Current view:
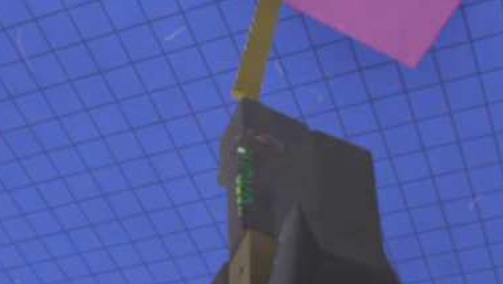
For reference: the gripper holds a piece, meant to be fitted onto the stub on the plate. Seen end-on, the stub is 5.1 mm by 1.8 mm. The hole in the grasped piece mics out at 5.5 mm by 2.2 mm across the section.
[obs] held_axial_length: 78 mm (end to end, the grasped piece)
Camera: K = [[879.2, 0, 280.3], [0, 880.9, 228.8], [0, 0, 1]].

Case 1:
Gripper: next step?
Tilt the piece's rear end 5° left and 14° away from the camera, pivoting on its leading end. Shift the piece 5.0 mm left and 2.6 mm away from the camera. Then push it straight on.
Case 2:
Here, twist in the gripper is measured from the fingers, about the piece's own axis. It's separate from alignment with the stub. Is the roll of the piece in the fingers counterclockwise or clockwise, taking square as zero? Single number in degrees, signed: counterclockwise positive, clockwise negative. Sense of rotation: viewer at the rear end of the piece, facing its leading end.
0
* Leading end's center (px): (264,134)
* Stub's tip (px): (243,100)
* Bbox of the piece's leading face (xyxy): [218, 94, 310, 172]
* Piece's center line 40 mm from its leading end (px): (269,246)
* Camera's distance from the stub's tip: 16.7 cm
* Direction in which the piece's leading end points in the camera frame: [-0.04, -0.47, 0.88]
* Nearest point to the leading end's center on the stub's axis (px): (233,139)
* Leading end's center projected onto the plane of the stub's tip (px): (272,95)
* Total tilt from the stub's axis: 15°
